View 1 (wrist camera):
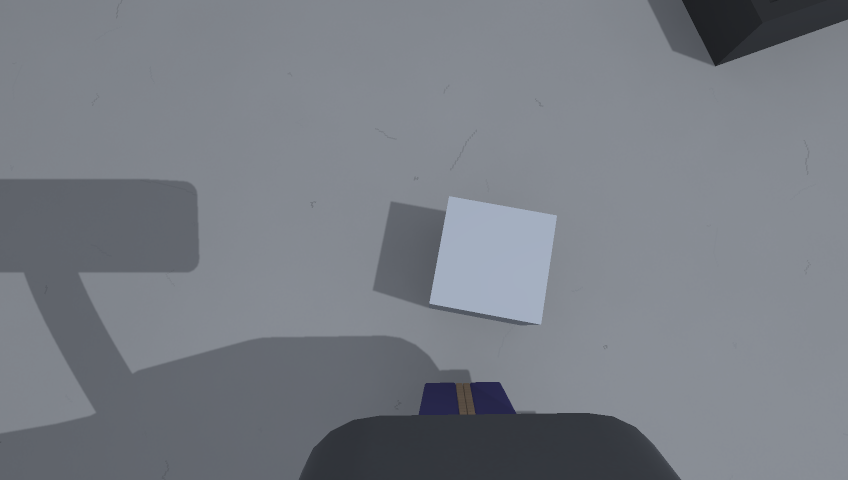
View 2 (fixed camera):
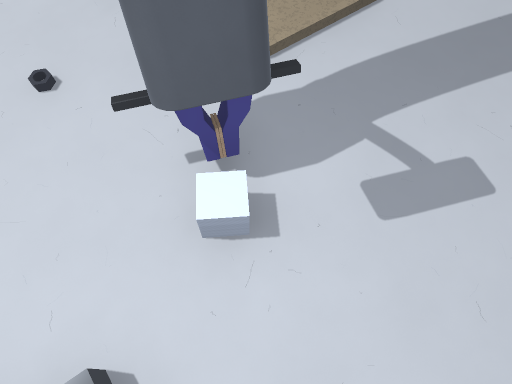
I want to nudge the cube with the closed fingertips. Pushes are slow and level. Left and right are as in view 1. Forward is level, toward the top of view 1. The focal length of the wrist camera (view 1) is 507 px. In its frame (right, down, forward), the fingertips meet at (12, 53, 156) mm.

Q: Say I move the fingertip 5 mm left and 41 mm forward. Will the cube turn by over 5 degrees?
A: Yes
